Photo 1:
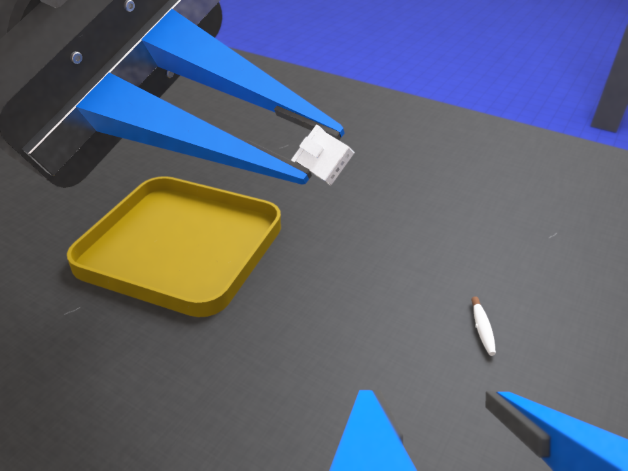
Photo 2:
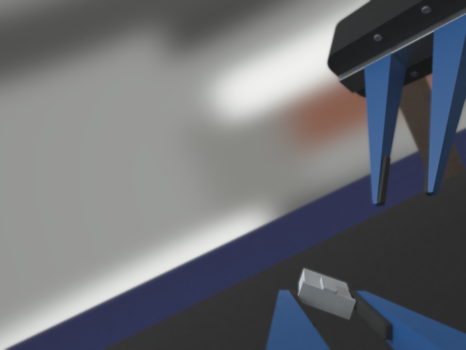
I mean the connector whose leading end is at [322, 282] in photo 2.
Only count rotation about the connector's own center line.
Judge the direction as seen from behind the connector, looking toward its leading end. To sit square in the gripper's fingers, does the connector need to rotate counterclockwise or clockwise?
counterclockwise
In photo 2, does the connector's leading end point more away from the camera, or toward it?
away
